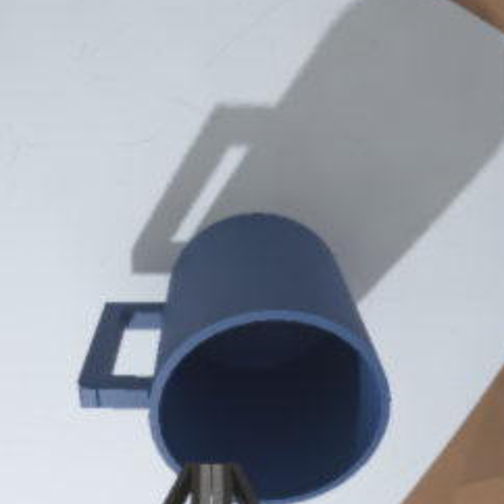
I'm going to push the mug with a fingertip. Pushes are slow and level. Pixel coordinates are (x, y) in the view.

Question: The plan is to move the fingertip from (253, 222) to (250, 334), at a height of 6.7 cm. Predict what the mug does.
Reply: It slides along with almost no turn.
